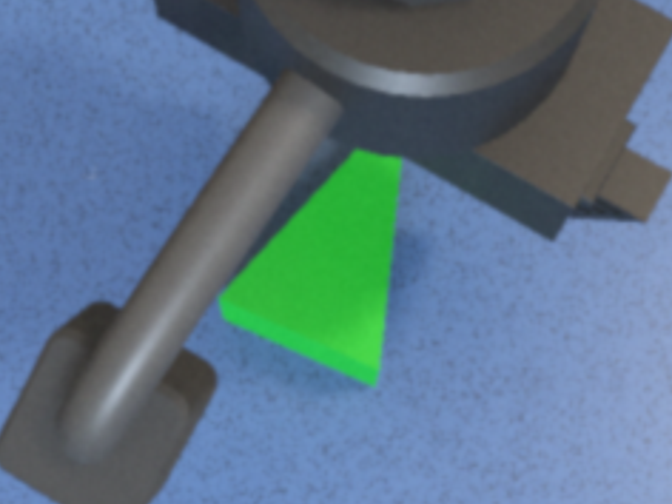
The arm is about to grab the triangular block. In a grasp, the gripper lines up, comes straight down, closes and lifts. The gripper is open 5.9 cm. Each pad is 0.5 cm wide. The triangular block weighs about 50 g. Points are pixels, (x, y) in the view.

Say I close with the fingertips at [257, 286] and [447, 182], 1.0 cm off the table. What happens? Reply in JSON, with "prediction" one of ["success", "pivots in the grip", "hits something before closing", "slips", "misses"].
{"prediction": "hits something before closing"}
